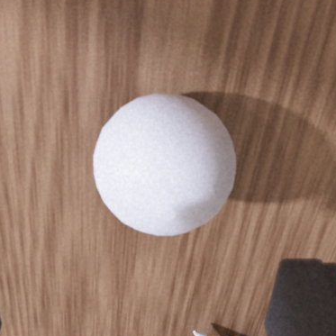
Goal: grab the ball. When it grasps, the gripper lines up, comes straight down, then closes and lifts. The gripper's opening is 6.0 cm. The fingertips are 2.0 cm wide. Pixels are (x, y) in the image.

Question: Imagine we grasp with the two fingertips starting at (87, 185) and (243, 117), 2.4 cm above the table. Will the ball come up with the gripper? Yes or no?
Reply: Yes
